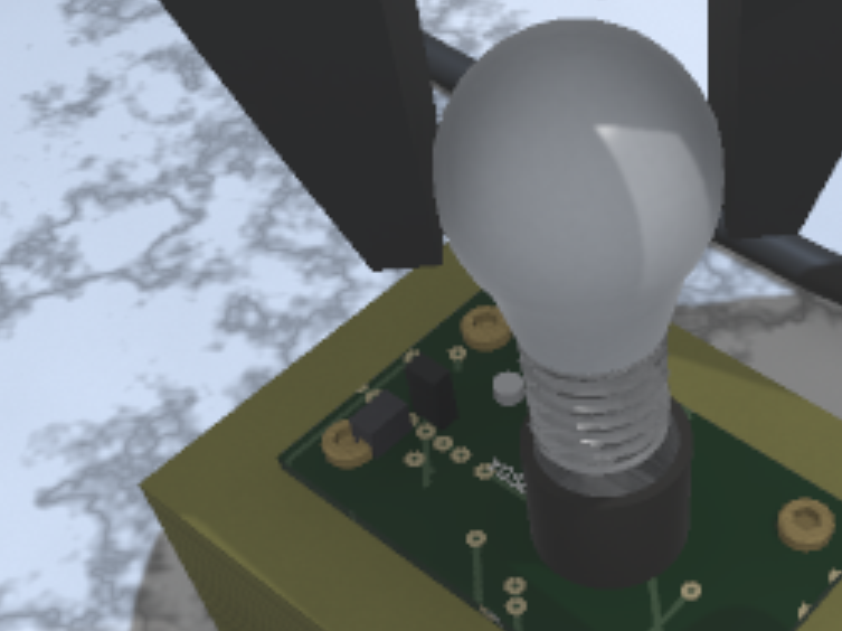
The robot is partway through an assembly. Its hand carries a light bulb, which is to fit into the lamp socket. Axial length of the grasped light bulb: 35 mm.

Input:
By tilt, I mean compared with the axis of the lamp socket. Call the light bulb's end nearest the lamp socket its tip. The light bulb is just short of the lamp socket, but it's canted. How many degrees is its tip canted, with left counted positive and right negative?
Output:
-2°
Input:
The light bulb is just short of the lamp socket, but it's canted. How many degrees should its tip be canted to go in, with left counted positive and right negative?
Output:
+2°
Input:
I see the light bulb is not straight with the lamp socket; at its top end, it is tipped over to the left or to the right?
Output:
It is tipped to the left.
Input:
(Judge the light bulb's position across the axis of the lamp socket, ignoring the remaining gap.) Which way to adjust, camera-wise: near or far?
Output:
Far.
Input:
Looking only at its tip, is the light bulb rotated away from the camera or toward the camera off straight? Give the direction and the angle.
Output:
Toward the camera, 2°
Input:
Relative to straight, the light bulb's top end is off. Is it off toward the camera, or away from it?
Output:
away
